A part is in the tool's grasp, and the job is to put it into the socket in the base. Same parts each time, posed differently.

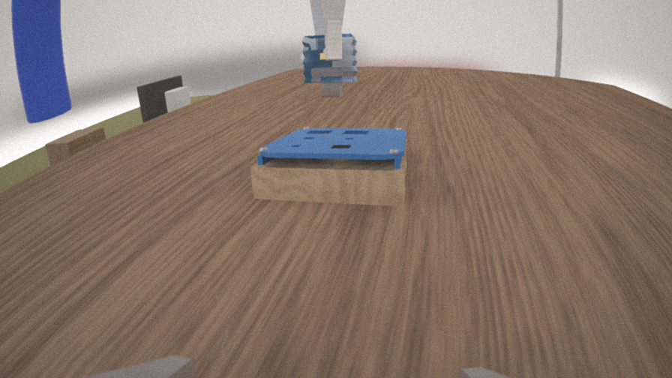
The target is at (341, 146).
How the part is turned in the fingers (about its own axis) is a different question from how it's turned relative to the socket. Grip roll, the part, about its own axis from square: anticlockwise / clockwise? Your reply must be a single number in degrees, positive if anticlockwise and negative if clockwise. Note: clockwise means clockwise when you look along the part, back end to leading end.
-22.3
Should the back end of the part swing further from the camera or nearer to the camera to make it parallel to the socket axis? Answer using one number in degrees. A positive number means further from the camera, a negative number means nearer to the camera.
1.1

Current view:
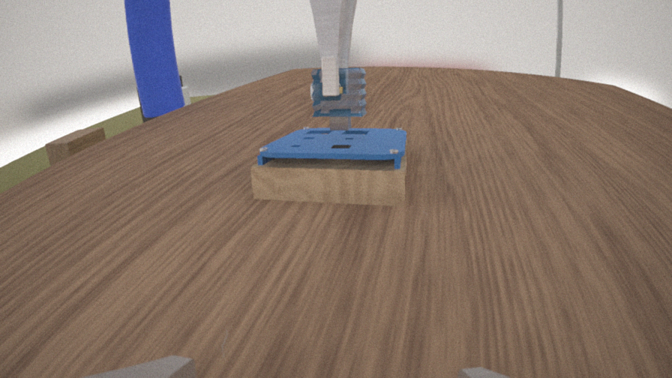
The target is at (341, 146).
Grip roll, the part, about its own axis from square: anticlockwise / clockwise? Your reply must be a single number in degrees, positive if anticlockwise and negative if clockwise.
0.0
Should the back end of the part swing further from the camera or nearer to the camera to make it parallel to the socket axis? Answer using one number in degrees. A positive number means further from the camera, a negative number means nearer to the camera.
0.1

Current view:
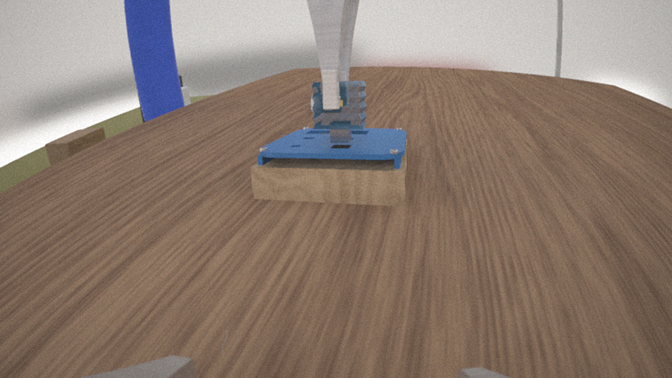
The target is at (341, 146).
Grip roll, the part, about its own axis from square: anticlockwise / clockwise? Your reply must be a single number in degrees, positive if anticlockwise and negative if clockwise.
0.0
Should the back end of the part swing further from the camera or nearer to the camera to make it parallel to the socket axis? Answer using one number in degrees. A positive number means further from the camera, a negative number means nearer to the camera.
0.0

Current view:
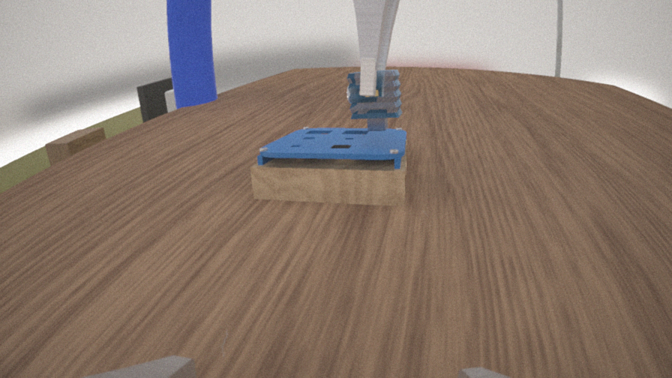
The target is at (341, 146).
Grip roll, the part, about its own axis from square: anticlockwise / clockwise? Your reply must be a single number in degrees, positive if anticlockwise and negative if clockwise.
-0.4
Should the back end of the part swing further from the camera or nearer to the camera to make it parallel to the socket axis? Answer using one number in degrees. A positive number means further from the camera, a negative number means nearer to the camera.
2.6

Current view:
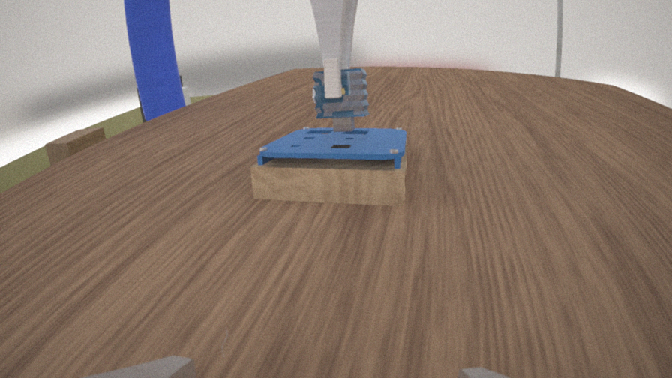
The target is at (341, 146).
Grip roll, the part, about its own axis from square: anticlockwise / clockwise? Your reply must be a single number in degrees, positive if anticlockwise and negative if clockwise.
0.1
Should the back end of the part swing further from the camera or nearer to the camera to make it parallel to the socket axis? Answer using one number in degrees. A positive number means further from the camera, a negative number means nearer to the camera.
-2.6

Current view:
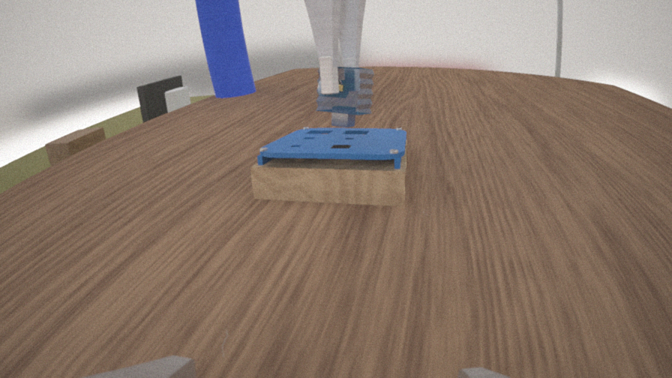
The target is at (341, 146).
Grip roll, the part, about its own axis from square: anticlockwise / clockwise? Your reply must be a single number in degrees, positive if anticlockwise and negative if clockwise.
-0.2
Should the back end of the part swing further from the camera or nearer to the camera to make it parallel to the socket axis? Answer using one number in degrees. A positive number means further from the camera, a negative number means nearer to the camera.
0.0

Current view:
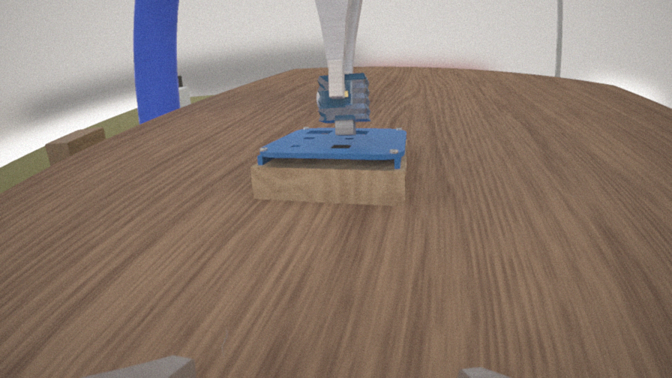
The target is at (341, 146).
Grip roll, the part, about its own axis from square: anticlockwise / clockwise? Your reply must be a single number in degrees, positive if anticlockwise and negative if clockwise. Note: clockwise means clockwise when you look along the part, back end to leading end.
-0.1
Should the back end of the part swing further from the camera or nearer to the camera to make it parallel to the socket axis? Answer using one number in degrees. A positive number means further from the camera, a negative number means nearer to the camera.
-11.8

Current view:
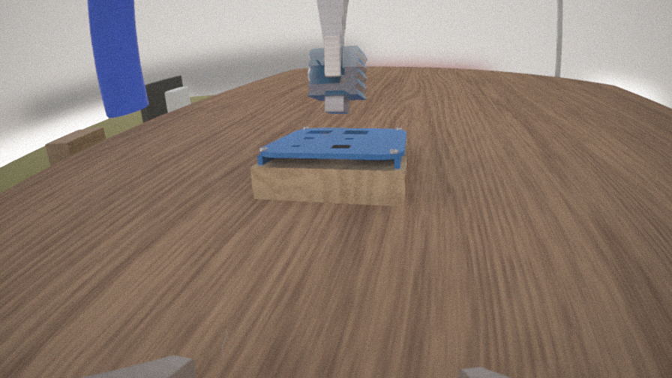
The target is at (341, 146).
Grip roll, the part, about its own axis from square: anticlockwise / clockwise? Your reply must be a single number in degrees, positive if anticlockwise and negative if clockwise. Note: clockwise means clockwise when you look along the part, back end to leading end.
-15.0
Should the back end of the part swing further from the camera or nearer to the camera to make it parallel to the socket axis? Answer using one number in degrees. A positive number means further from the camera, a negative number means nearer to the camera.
-12.3
